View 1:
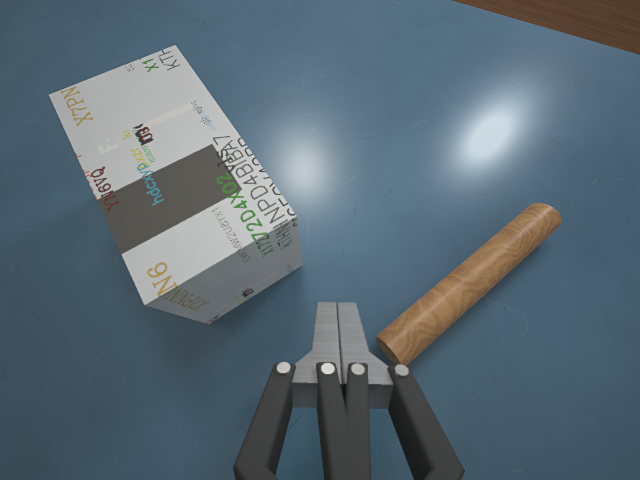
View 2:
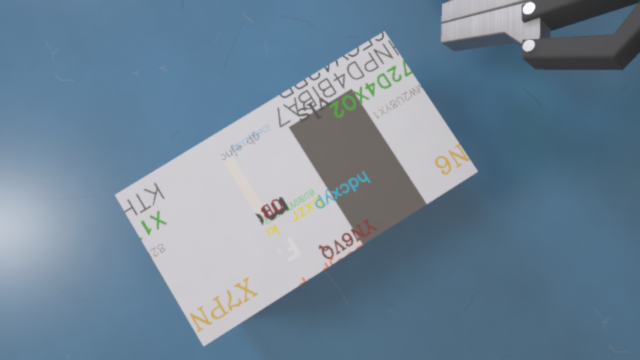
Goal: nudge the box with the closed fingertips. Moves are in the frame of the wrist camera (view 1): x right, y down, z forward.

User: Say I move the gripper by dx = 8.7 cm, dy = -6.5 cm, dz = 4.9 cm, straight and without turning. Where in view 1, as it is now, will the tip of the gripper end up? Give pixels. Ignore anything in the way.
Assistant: (467, 192)

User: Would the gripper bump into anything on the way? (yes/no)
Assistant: no
